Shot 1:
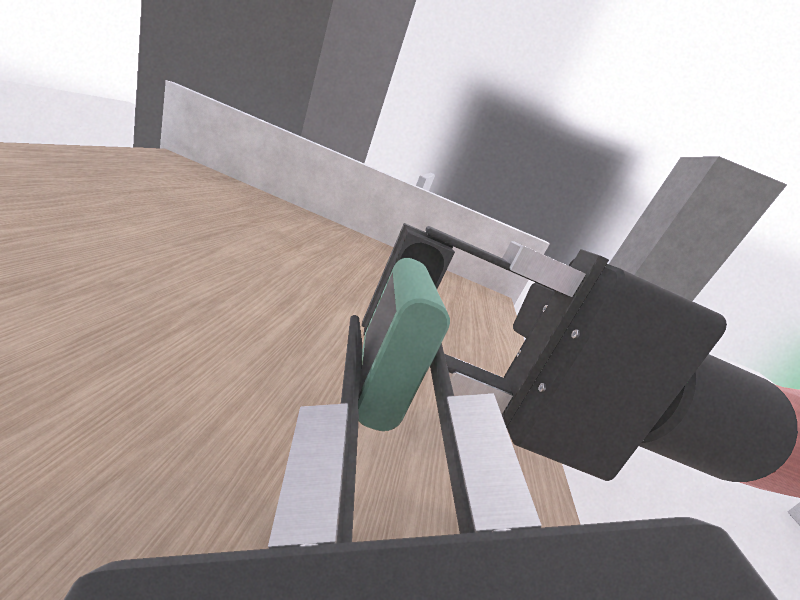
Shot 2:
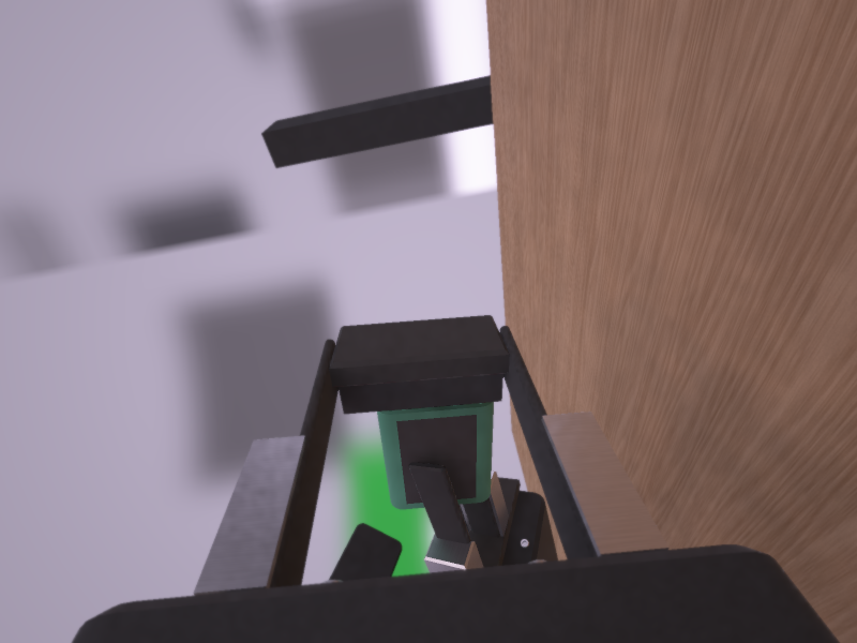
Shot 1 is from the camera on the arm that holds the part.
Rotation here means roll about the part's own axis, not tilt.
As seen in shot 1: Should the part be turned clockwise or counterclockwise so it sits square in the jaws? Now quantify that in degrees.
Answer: counterclockwise, 26 degrees
